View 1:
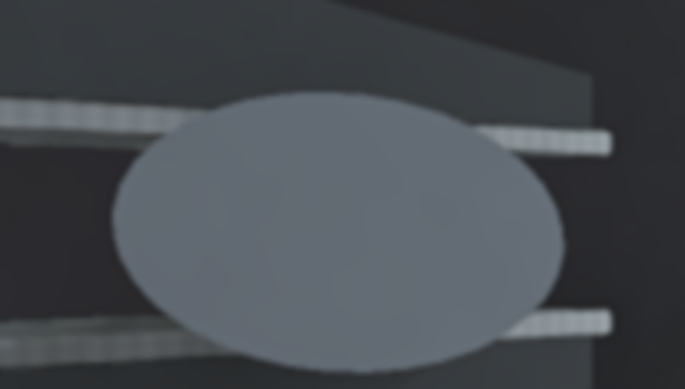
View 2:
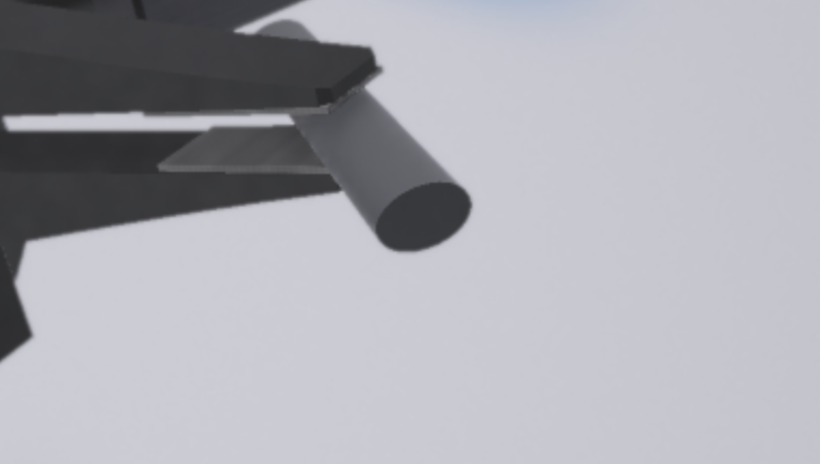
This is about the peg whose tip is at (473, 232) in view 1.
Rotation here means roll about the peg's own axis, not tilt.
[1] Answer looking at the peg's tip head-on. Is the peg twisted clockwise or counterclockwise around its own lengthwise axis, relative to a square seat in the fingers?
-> Counterclockwise

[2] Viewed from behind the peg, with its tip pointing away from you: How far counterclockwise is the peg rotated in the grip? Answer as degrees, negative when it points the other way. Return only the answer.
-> -6

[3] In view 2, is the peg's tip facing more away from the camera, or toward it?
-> Toward

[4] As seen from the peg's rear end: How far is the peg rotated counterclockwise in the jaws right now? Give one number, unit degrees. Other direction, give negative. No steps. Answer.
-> -6

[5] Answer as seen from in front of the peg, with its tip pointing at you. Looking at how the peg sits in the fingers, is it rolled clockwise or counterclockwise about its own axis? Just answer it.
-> Counterclockwise

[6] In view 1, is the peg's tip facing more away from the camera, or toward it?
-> Away
